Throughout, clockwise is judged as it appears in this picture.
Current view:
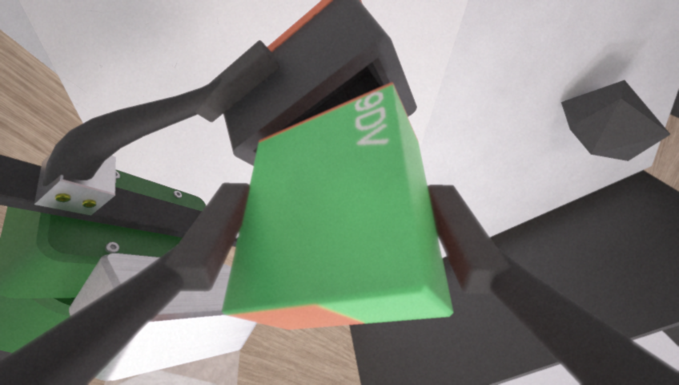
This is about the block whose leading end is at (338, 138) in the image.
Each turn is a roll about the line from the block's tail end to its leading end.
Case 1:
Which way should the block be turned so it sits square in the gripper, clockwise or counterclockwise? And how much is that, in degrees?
29.1° clockwise
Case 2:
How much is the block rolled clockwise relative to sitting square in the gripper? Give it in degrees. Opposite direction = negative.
-29.1
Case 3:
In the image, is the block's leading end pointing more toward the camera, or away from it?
away
